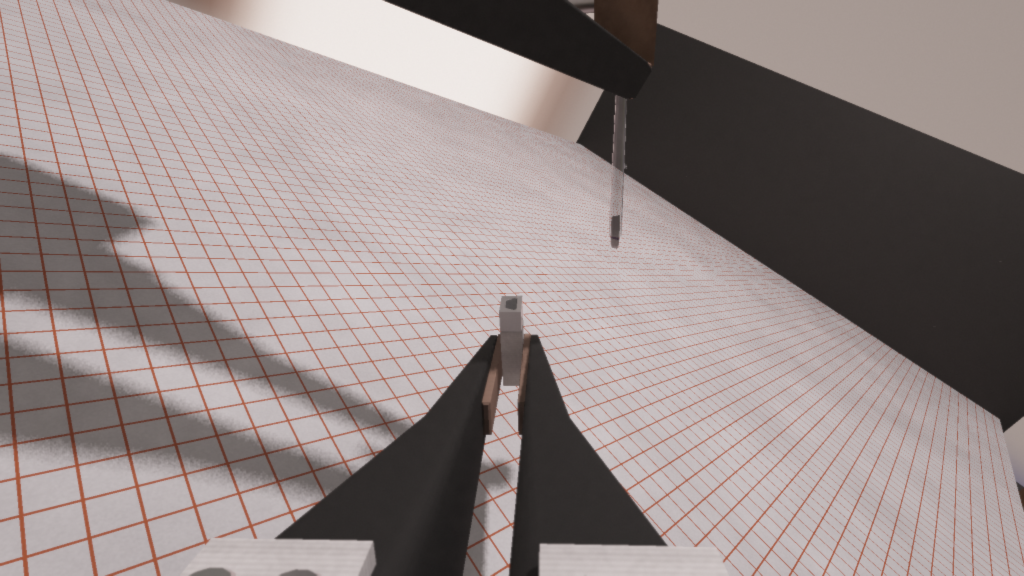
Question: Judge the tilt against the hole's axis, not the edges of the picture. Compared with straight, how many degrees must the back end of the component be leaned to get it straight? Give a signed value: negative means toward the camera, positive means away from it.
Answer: +6°
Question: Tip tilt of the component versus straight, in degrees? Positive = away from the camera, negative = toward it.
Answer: +6°
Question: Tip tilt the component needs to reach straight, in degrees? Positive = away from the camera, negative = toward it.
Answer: -6°
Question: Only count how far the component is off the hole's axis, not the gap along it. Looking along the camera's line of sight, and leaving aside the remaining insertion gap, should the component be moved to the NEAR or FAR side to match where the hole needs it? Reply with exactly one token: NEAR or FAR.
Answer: NEAR
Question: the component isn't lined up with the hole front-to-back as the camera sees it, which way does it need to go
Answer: forward, toward the camera
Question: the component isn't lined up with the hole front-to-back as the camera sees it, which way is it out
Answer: back, away from the camera
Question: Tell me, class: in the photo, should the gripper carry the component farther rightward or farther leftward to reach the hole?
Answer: It should carry it farther leftward.
